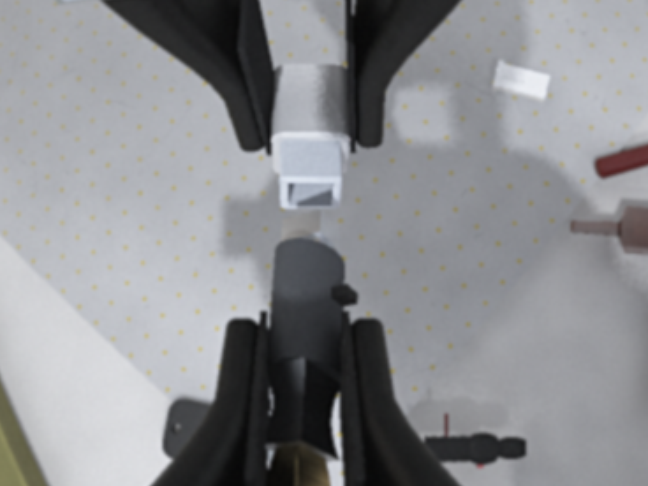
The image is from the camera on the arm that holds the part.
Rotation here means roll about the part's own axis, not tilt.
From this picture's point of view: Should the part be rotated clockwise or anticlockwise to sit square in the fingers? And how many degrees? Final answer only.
29 degrees clockwise
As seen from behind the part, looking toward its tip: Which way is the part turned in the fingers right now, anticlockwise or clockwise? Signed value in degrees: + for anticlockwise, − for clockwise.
29
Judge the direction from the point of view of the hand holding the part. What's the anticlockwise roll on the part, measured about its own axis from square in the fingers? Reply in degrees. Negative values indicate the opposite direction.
29
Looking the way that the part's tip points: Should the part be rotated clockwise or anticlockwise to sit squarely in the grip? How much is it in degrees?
29 degrees clockwise
